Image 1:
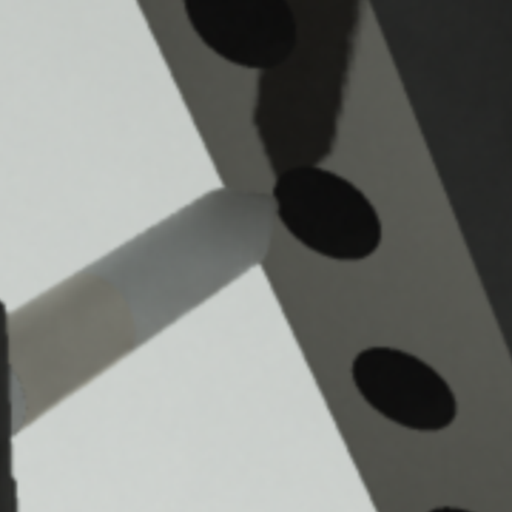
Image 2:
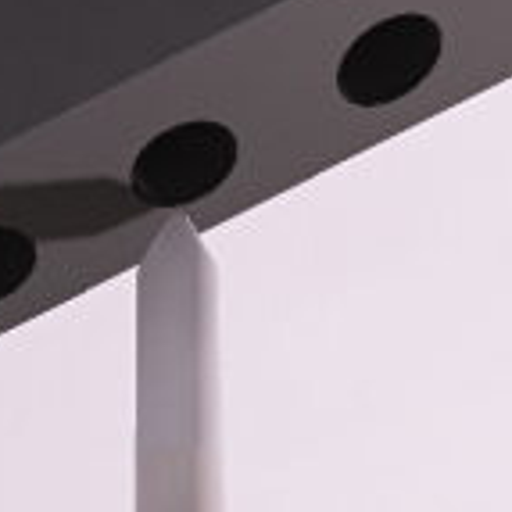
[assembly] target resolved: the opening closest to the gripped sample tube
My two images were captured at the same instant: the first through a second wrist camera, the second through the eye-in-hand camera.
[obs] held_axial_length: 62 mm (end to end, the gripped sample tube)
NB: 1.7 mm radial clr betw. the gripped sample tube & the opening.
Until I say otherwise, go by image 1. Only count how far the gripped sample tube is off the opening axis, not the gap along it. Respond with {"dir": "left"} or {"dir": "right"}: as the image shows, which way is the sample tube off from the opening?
{"dir": "left"}

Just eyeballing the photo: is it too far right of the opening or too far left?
It's too far left.

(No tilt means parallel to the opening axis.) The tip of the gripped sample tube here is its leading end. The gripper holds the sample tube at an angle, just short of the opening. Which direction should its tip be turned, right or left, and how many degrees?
Left, 10 degrees

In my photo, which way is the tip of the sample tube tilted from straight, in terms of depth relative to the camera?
Away from the camera
